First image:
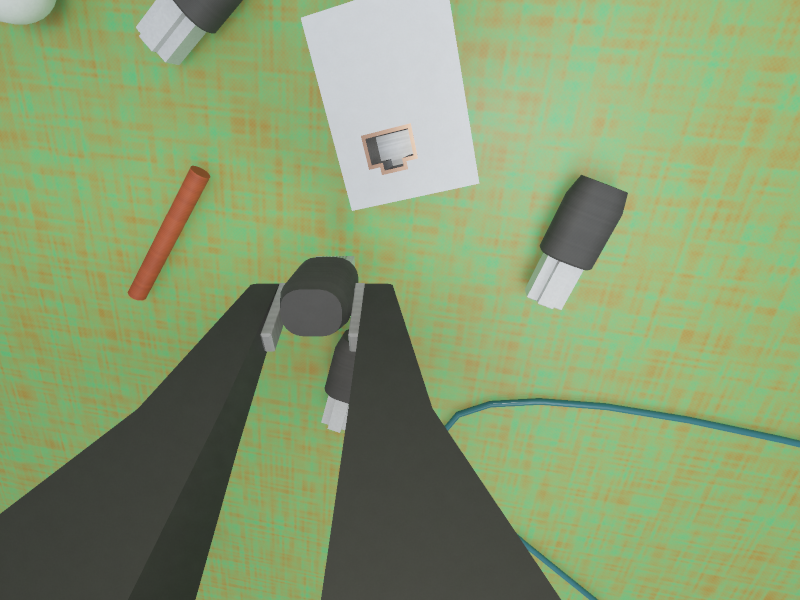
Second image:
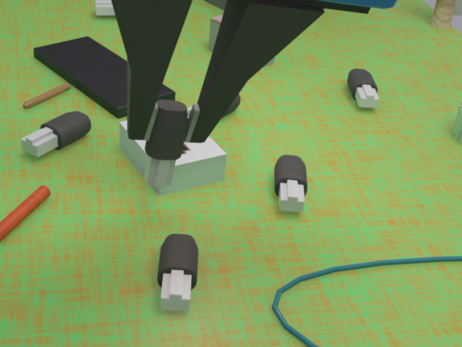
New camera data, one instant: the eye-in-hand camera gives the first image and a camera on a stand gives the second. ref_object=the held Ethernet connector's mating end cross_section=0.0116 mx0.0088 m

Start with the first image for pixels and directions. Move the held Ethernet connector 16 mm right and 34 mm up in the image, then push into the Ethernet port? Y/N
No. Swing the held Ethernet connector's tail end 8 degrees left and 2 degrees down in the image, pivoting on its tip. Twist it 13 degrees counterclockwise, as seen from its tail end. Then make that move, and slide it straight in.
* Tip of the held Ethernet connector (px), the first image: [335, 266]
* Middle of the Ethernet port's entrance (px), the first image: [389, 147]
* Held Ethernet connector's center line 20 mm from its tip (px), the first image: [325, 286]
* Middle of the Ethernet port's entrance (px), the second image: [174, 148]
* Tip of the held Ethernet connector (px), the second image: [157, 181]
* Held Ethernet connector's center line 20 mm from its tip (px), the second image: [164, 143]
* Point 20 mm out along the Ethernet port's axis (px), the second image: [176, 114]
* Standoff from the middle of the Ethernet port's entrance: 4 mm
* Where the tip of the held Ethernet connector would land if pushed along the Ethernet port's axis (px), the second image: [157, 188]
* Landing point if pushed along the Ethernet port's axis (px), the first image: [339, 262]

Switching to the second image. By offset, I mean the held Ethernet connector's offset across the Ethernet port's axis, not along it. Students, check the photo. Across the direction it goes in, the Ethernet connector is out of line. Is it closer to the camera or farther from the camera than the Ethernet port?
Closer

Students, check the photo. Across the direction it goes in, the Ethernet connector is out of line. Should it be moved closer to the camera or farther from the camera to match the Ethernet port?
Farther
